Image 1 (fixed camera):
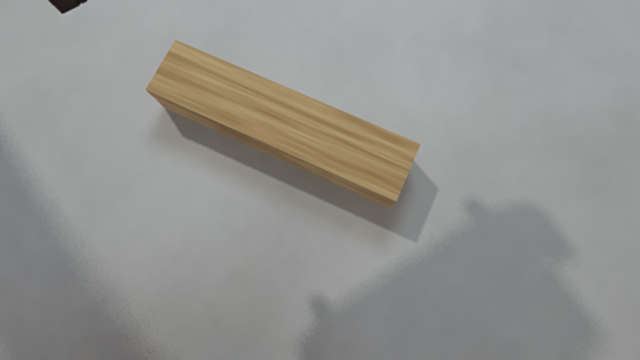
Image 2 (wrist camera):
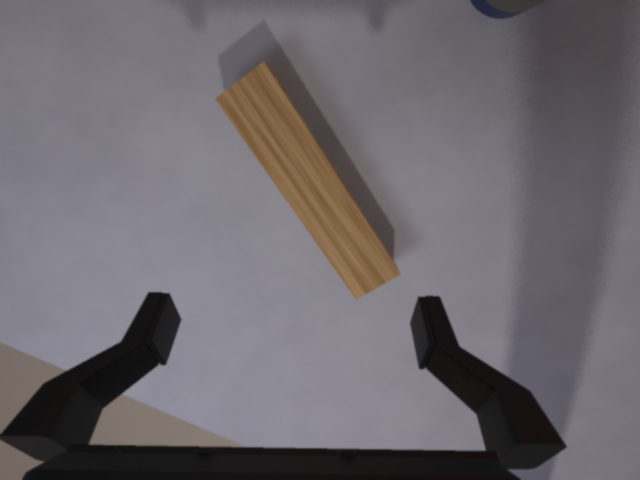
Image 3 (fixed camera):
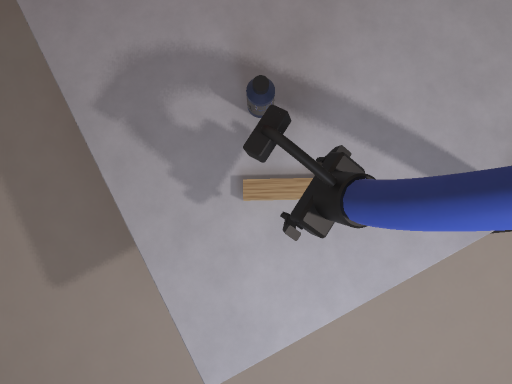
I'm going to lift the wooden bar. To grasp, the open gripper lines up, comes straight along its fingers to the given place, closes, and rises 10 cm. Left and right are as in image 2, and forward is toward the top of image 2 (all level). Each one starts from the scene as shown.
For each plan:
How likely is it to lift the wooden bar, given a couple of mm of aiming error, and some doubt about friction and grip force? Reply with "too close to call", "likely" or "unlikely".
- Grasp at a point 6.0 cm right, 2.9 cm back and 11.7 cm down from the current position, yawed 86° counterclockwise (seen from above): unlikely
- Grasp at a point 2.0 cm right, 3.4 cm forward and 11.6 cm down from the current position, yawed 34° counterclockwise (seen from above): likely
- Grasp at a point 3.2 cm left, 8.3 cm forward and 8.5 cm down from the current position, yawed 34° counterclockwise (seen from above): unlikely
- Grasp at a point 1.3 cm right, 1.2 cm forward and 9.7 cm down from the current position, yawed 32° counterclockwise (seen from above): unlikely
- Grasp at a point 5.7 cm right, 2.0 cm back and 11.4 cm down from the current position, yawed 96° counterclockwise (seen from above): unlikely
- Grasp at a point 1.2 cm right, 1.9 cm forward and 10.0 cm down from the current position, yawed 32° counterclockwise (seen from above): too close to call
